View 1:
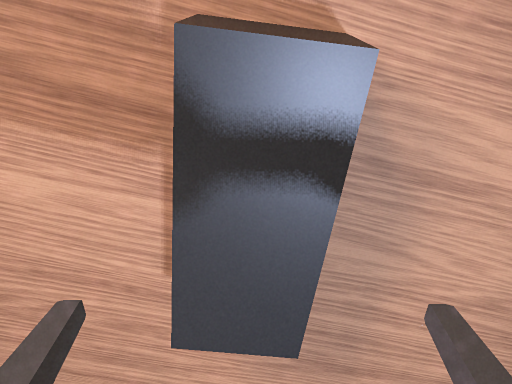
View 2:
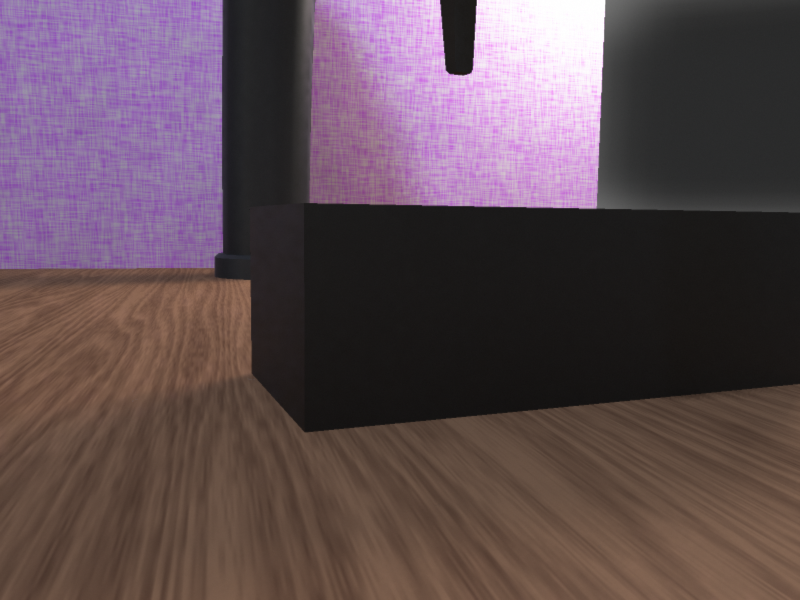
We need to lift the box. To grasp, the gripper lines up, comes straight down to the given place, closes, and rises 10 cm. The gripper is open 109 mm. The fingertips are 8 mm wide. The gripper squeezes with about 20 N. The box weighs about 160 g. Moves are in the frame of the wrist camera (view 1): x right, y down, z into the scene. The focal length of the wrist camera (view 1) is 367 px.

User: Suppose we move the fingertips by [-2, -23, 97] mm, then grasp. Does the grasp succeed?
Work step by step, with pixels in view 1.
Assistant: Open fingertips: [158, 216] and [345, 218]
Their height above the table: 10 mm
Way in: clear.
The fingers overlap it by 44 mm from their tips.
Width at the pads: 72 mm
Once gripped, the pads press on it about 5° from head-on.
Weight: about 160 g
Center of mass: [252, 202], 20 mm horizontally from the middle of where it's gripped
The pads can hold that.
Answer: Yes.

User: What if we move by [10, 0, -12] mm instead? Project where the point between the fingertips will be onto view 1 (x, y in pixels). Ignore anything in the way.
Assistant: [288, 322]

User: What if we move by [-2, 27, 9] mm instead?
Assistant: [248, 379]

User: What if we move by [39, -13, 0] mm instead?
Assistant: [376, 269]

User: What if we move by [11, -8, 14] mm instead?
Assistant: [286, 275]

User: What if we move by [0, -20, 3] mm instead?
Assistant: [255, 245]

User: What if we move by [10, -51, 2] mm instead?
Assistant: [286, 151]

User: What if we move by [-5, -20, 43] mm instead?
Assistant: [242, 231]
